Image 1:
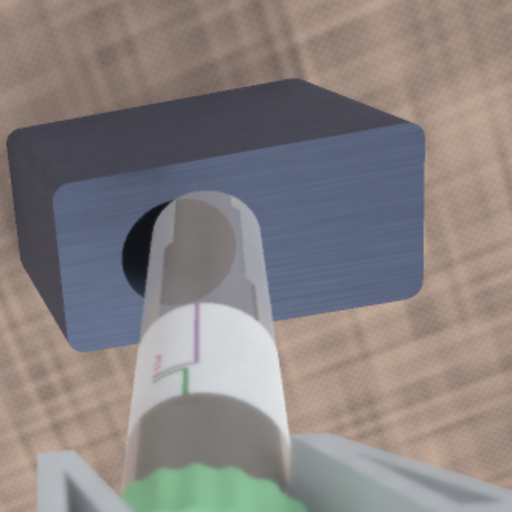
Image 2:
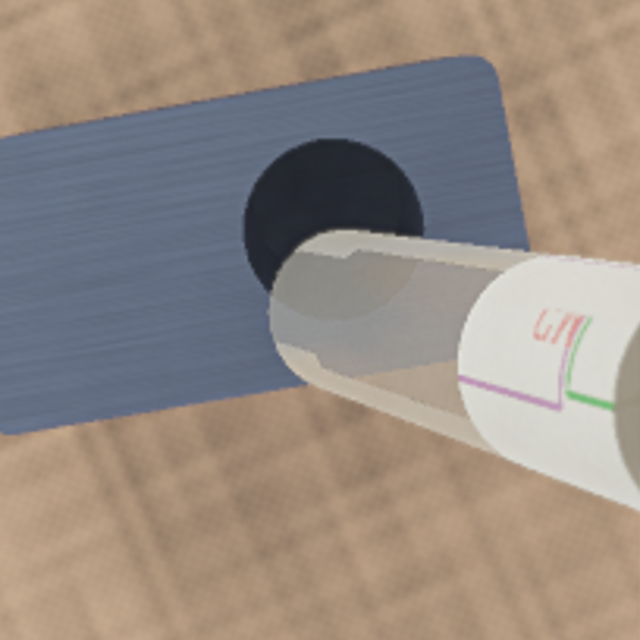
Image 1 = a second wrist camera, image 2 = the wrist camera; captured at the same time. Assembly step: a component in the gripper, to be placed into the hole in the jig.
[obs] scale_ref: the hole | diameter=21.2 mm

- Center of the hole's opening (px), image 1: [178, 253]
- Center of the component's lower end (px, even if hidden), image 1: [205, 236]
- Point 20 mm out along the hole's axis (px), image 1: [217, 291]
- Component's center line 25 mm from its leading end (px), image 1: [205, 290]
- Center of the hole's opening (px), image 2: [333, 229]
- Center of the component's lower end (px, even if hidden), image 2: [341, 309]
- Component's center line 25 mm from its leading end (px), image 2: [432, 332]
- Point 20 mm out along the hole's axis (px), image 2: [336, 246]
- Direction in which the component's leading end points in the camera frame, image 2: [-0.27, 0.06, 0.96]
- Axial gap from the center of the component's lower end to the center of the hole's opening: 13.3 mm
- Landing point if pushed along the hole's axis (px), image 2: [339, 294]
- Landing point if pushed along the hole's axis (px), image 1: [179, 214]

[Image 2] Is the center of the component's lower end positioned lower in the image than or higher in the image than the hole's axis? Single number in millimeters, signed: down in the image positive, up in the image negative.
7.6

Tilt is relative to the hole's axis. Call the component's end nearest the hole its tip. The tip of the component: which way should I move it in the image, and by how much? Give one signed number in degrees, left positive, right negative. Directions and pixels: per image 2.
-19°

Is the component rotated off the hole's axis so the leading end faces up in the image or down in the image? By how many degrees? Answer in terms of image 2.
Down, 2 degrees

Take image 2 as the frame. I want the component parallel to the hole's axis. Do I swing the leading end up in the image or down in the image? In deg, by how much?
Up, 2 degrees

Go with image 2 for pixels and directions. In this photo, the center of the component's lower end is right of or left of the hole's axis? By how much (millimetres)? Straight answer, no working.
Right, 0.7 mm

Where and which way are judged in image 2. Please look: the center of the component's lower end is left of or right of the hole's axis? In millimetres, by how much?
Right, 0.7 mm

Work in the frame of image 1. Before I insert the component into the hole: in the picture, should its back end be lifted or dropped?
Lifted

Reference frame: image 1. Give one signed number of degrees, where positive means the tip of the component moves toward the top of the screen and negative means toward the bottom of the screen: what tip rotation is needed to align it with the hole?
-3
